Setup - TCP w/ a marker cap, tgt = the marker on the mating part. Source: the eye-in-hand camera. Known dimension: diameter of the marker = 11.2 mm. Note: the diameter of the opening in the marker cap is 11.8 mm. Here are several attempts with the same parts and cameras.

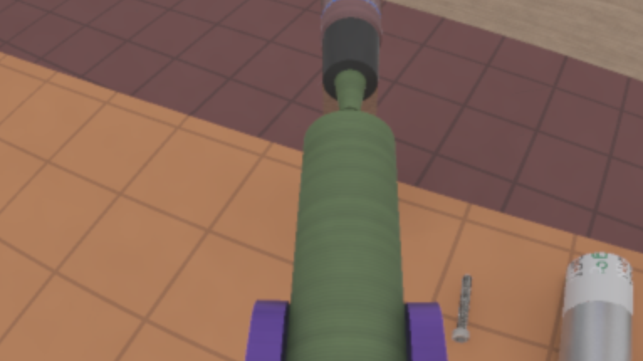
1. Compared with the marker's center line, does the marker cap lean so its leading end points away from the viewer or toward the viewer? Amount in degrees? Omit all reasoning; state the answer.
0°

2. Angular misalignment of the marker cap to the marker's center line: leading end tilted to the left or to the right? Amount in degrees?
0°

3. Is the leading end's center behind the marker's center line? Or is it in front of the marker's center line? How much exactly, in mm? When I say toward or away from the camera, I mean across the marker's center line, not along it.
0.0 mm
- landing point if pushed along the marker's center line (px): (349,114)

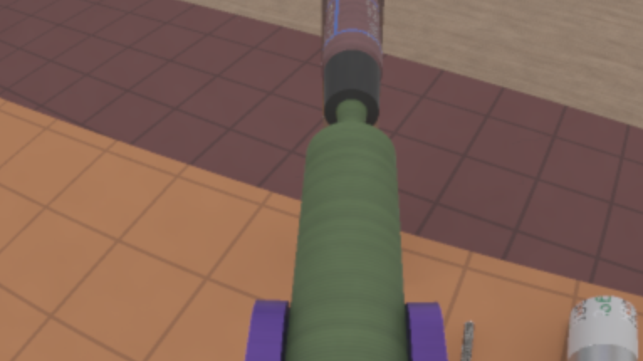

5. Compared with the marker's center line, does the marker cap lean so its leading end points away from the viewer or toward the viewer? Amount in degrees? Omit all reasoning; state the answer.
0°

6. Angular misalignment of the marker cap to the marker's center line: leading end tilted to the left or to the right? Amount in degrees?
0°

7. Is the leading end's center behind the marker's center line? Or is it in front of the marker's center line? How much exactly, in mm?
0.0 mm
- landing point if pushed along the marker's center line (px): (351,142)

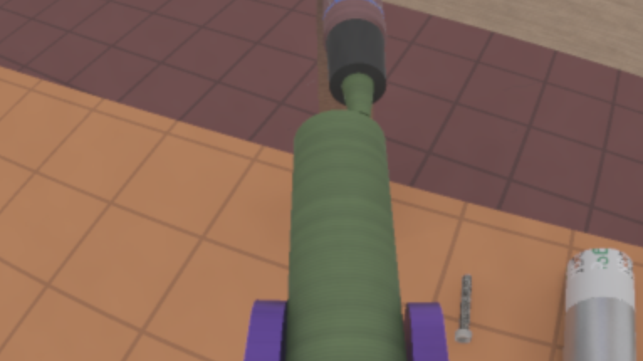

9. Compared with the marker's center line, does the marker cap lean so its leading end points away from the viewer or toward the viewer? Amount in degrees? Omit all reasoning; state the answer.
0°

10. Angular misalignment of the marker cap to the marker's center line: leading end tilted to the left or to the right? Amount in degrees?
0°

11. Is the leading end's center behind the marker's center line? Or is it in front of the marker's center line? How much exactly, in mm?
behind, 1.5 mm
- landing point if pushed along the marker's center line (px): (339,127)

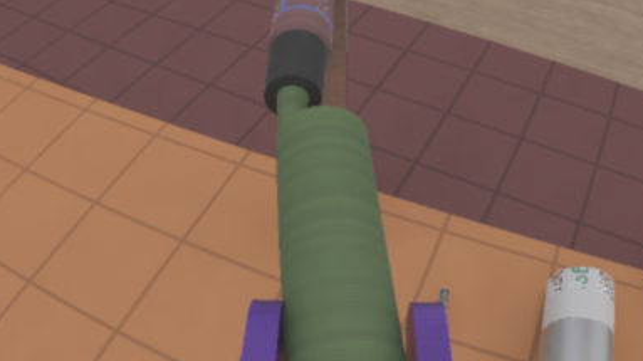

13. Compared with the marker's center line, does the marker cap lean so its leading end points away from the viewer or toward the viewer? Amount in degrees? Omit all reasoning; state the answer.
toward, 2°

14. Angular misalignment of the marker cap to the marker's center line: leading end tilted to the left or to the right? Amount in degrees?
left, 7°
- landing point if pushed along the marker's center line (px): (321,134)

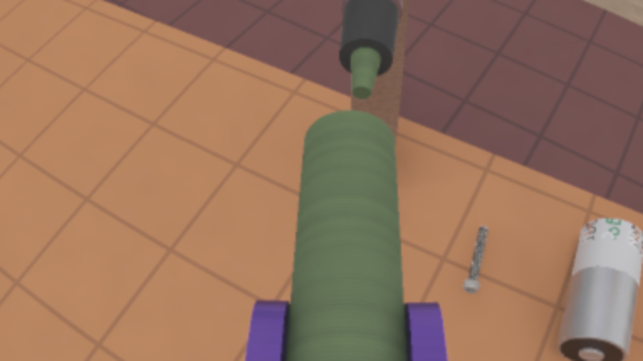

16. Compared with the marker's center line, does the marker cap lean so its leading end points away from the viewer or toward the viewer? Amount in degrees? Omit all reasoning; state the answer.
away, 8°

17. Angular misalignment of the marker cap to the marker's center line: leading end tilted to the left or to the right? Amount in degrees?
left, 5°

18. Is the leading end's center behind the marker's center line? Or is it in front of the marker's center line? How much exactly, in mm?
in front, 1.3 mm
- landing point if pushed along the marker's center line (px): (356,87)

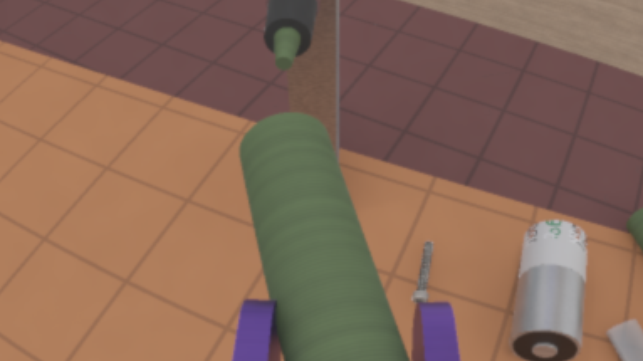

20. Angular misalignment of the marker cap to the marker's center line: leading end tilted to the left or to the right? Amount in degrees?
left, 16°

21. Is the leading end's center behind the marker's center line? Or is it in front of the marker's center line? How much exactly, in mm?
in front, 4.3 mm
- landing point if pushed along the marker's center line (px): (296,47)

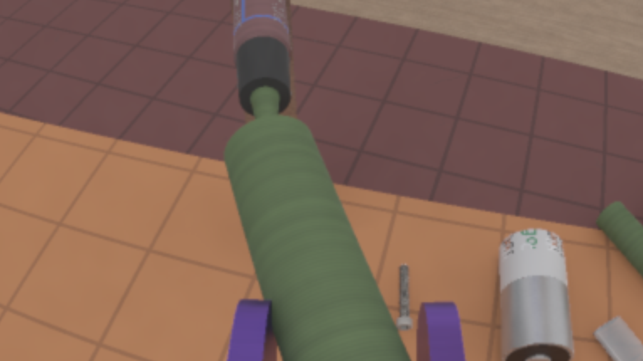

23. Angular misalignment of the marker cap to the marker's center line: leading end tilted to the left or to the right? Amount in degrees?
left, 10°

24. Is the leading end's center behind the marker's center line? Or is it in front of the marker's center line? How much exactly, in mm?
in front, 6.4 mm
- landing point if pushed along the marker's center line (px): (265,101)

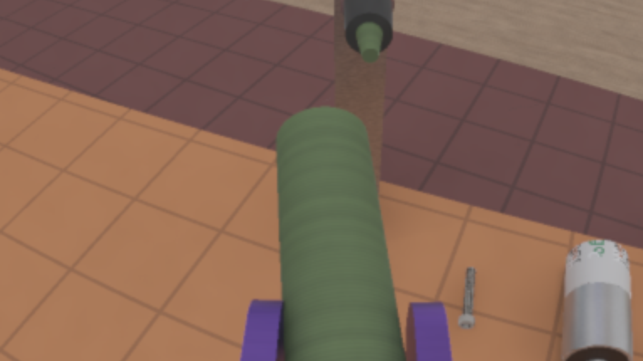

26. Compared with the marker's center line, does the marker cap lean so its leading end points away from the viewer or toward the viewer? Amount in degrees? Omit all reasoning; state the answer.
toward, 7°

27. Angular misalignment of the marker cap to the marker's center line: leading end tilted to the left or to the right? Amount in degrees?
left, 6°

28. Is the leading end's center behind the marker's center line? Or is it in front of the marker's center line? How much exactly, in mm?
in front, 0.5 mm
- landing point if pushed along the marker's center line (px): (326,53)
